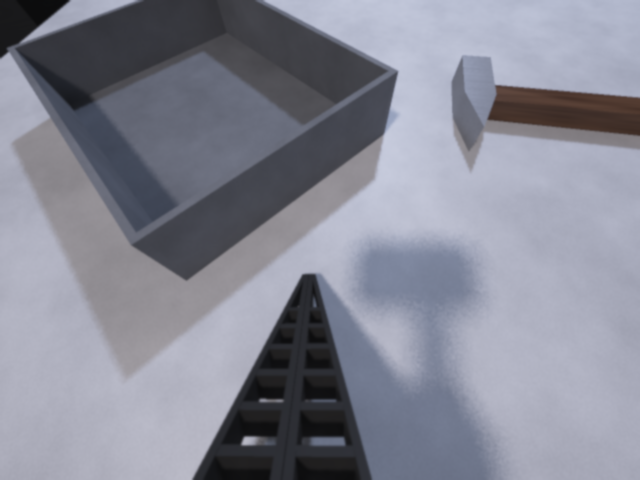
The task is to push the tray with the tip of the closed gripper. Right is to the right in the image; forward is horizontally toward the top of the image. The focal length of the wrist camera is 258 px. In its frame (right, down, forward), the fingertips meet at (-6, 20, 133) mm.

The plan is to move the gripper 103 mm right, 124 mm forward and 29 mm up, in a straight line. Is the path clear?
Yes

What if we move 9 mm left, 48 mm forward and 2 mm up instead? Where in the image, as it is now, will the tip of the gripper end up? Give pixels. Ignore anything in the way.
(294, 201)

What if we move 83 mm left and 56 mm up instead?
(47, 227)
